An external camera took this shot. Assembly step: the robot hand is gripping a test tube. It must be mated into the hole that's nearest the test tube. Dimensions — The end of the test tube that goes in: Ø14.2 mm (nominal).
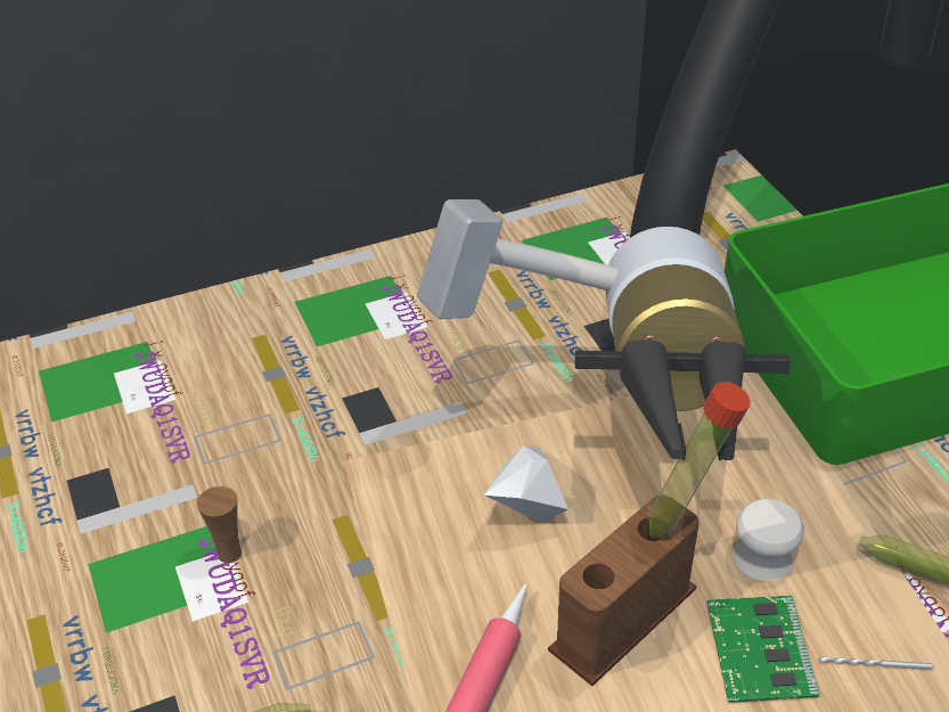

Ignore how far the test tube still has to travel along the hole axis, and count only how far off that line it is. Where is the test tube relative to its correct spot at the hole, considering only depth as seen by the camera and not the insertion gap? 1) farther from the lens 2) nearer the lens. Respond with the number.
2
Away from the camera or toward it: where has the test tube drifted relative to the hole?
Toward it
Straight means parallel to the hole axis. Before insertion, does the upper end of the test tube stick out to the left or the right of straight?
right
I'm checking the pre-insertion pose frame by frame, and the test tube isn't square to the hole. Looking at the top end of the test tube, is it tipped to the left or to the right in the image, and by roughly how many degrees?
To the right, about 15°
